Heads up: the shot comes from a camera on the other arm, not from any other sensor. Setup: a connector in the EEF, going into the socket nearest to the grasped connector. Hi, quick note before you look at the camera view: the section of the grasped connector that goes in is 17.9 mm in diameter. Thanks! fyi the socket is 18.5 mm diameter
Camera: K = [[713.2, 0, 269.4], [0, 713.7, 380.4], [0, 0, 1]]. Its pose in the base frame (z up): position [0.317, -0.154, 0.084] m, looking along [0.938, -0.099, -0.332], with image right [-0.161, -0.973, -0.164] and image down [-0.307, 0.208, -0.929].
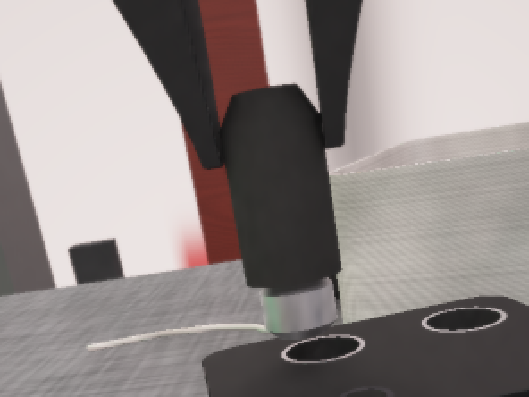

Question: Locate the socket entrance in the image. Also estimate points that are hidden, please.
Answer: (322,348)
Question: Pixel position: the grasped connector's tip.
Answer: (302,332)
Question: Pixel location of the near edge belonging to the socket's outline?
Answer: (325,360)
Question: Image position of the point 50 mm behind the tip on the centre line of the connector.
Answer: (268,118)
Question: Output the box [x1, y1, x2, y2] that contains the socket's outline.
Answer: [286, 336, 359, 361]
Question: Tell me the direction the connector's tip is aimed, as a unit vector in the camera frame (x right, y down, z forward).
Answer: [0.17, 0.94, 0.30]
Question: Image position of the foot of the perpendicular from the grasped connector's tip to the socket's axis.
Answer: (320,330)
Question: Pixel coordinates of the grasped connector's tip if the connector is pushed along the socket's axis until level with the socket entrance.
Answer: (305,351)
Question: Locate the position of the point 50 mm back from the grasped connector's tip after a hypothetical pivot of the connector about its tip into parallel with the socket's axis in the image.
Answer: (269,118)
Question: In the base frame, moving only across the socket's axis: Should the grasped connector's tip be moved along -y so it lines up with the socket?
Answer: Yes
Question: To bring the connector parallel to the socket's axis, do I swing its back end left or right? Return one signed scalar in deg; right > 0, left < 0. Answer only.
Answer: 0
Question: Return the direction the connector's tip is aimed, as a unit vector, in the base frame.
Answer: [-0.04, 0.00, -1.00]
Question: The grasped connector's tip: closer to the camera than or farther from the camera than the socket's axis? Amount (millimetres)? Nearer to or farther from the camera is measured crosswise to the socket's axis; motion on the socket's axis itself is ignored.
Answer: 0 mm
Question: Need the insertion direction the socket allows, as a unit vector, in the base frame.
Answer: [0.00, 0.00, -1.00]
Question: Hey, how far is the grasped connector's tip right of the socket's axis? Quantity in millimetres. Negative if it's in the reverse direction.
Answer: -4
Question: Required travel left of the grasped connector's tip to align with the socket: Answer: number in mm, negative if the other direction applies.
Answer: -4
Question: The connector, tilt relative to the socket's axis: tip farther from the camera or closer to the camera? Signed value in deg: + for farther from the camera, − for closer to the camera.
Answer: -2
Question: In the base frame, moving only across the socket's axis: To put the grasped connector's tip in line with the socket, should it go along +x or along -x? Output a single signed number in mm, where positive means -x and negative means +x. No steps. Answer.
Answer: +1
